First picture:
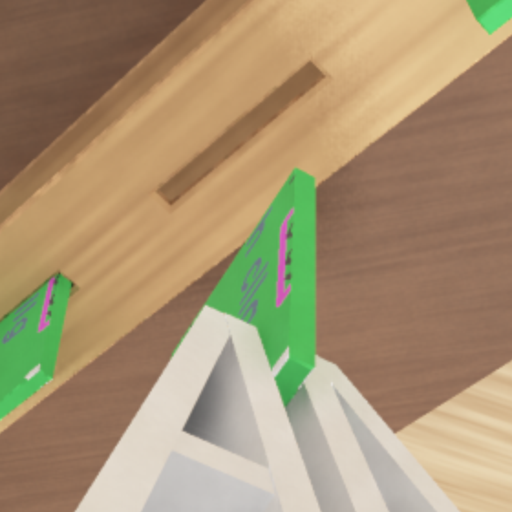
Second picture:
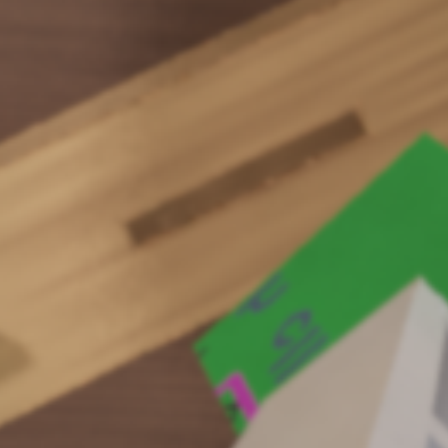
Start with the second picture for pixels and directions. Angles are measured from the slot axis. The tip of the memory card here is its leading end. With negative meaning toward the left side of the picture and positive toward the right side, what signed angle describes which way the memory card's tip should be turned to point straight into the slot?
+2°

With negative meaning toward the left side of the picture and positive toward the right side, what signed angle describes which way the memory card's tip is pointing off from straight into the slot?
-2°

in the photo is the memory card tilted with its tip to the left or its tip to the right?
left

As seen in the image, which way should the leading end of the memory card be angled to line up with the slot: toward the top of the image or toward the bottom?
bottom

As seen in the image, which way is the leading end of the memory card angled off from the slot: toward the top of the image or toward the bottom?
top

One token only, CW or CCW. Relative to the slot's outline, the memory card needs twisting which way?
CW

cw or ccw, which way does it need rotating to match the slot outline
cw

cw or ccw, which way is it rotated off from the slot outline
ccw
